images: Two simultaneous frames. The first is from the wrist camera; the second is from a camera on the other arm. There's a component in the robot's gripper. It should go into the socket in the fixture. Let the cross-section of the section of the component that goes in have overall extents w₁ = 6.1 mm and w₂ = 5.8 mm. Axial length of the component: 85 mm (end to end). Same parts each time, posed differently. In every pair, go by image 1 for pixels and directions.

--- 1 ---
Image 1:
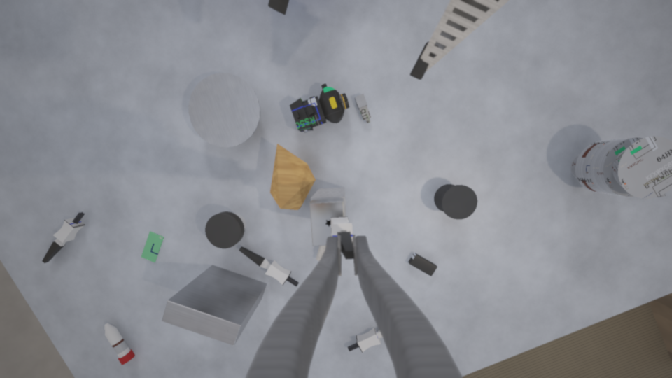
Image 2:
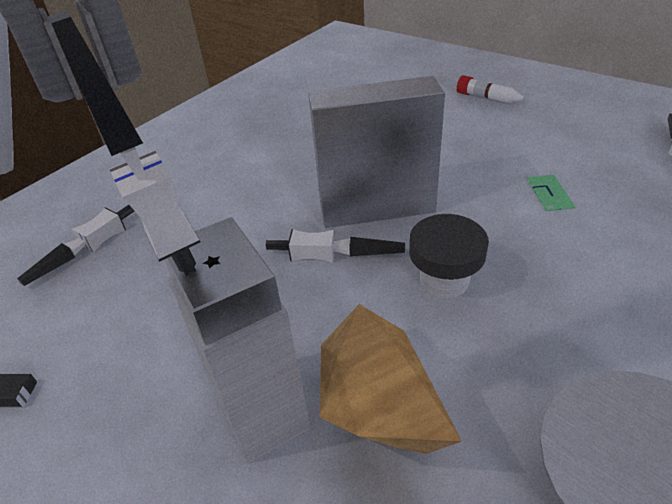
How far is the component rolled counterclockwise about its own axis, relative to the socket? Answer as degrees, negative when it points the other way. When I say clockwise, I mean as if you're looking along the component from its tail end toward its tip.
-1
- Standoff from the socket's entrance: 0.8 mm

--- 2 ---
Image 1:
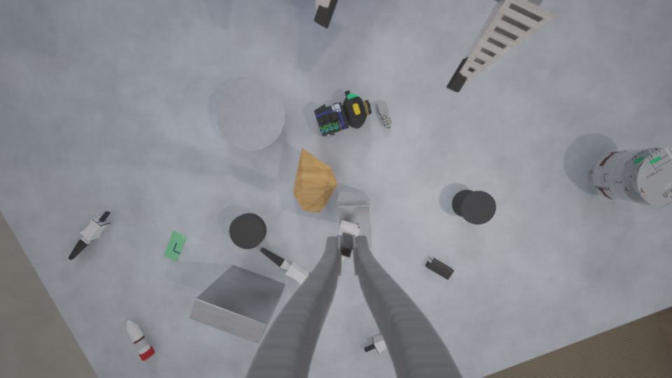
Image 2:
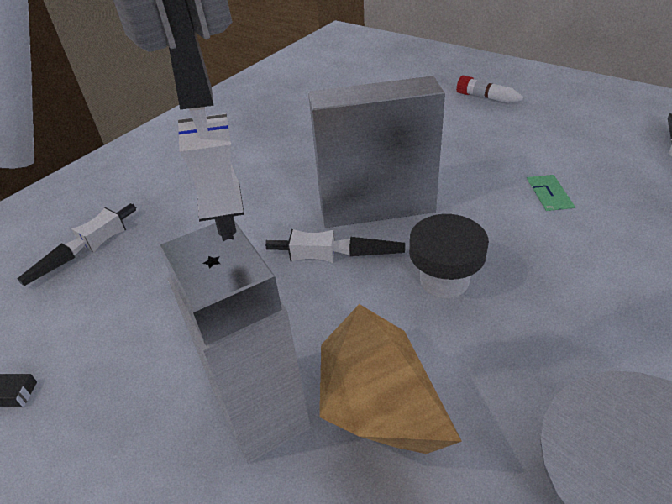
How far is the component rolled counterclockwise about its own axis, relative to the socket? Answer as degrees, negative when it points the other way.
-18
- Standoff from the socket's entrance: 8.4 mm

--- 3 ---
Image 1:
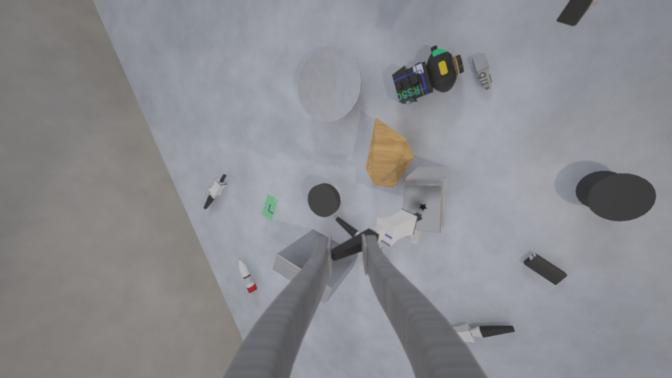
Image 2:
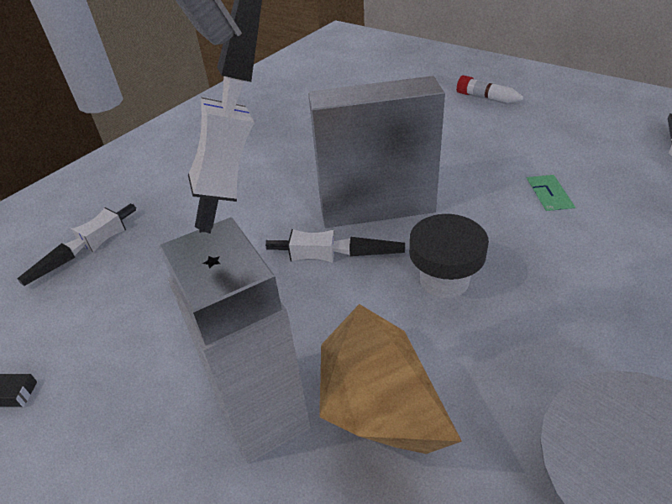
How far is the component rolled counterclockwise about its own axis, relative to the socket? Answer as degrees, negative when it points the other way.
-13
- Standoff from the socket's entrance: 10.9 mm

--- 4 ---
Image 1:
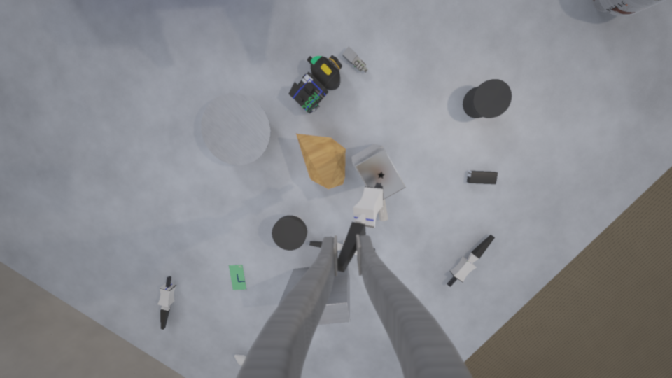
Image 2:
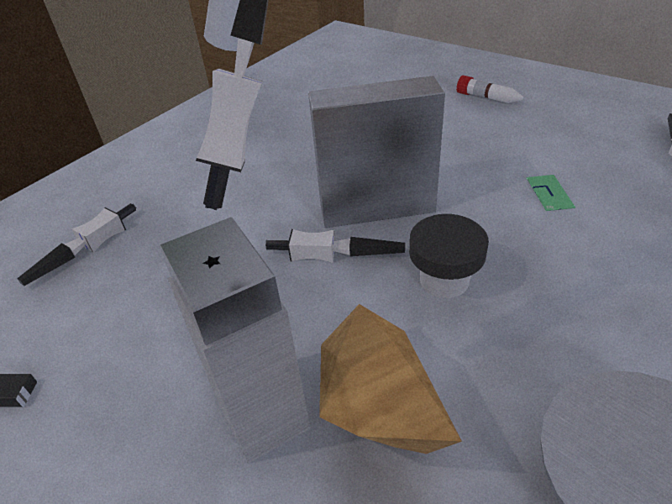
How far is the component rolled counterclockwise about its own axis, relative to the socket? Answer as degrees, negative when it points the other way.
-28
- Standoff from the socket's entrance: 19.7 mm

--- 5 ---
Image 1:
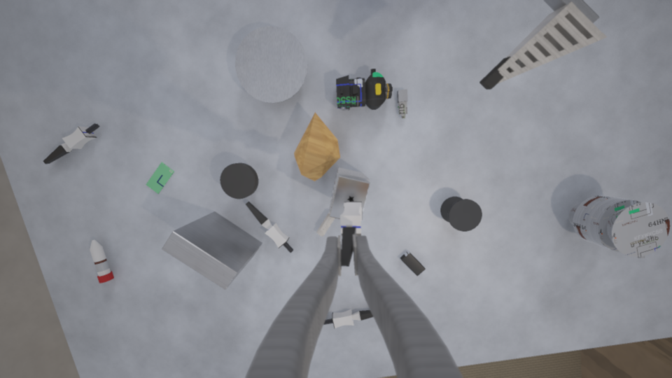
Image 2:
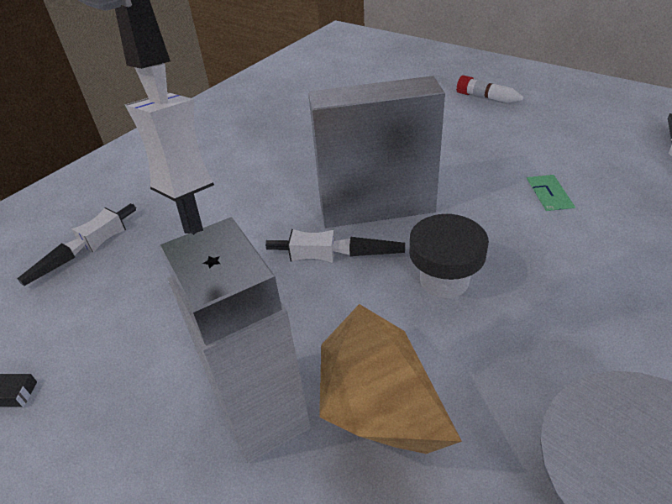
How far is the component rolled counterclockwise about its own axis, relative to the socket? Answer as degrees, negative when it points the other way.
15
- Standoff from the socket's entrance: 14.7 mm
